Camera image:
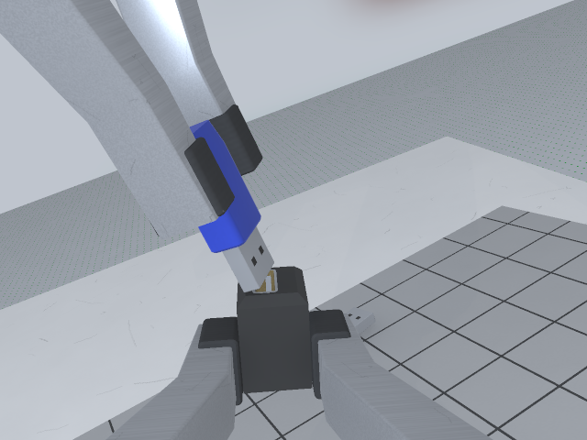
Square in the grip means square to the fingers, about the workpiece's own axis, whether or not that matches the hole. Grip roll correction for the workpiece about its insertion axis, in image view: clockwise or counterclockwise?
counterclockwise

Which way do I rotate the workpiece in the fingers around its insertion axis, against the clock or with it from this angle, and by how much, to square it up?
Against the clock, 4°

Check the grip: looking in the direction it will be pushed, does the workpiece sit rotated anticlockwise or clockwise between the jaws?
It sits rotated clockwise between the jaws.

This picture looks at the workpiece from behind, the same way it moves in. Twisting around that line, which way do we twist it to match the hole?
Counterclockwise.

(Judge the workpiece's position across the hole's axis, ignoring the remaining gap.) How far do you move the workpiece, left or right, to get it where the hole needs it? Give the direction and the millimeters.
1.1 mm right

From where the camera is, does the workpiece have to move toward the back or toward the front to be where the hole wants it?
back

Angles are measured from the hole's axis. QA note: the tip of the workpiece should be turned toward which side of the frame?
Left

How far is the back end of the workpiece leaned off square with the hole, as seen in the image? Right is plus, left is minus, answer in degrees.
-22°

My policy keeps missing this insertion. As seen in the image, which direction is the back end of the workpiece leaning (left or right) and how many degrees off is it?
Left, 22 degrees
